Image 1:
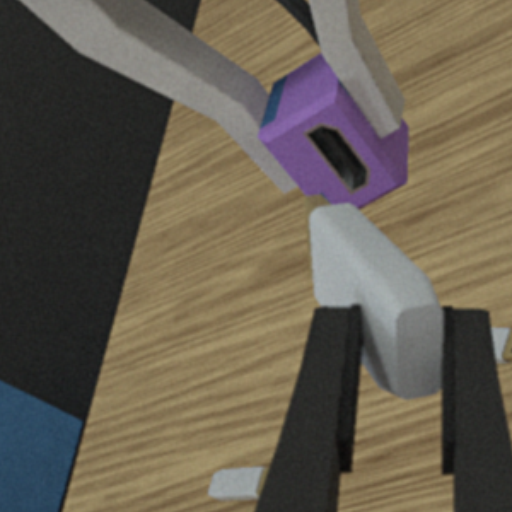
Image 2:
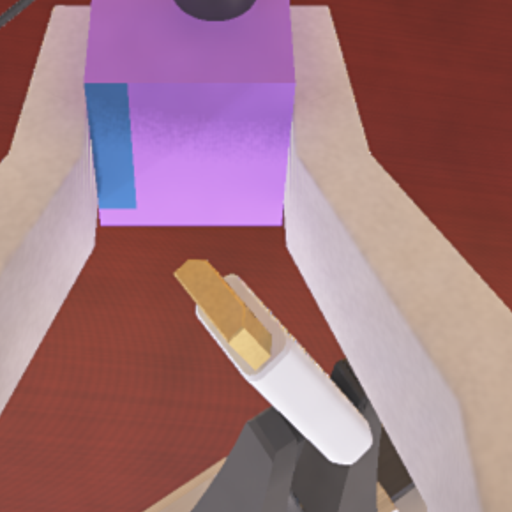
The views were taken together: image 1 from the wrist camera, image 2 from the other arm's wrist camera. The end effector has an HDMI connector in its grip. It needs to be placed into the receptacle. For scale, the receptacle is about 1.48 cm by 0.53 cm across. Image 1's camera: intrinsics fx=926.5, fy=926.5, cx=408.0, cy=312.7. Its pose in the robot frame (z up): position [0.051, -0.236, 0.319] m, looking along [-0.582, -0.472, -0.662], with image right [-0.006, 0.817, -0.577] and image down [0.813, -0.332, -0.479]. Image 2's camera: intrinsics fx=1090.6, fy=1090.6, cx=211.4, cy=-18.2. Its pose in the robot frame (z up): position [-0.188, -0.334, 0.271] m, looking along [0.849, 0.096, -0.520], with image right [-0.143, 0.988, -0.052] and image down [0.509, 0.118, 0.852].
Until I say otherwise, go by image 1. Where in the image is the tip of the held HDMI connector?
(319, 234)

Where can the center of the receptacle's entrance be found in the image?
(341, 156)

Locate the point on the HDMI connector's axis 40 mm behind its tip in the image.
(403, 333)

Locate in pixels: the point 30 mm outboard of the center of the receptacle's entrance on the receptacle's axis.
(328, 247)

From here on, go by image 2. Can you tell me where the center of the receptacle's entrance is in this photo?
(212, 142)

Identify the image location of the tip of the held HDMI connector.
(211, 294)

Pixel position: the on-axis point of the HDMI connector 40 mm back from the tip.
(323, 410)

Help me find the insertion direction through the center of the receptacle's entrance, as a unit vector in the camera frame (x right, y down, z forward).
[0.01, -0.69, -0.72]

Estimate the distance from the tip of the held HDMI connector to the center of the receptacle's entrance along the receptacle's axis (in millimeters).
30 mm

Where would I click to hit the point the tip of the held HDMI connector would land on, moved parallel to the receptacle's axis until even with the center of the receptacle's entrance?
(213, 162)

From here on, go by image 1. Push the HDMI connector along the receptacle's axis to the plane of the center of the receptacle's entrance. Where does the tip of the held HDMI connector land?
(333, 146)

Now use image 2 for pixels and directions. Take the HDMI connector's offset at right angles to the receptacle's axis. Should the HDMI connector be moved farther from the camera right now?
Yes

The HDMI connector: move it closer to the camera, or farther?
Farther

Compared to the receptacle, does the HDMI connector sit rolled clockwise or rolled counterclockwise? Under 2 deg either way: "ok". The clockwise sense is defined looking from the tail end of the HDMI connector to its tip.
clockwise
